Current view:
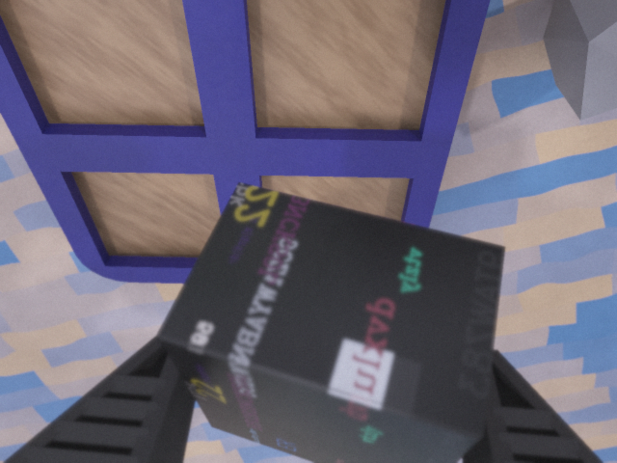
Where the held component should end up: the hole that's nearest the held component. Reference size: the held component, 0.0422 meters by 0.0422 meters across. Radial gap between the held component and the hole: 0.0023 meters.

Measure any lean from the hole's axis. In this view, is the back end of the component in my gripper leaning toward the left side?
Yes
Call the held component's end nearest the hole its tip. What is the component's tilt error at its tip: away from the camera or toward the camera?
The tip is off by 4° toward the camera.
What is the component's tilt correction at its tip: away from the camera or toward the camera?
The tip needs 4° away from the camera.
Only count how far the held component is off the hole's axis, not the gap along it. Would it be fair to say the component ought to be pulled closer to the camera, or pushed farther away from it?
pulled
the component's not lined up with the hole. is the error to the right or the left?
to the right
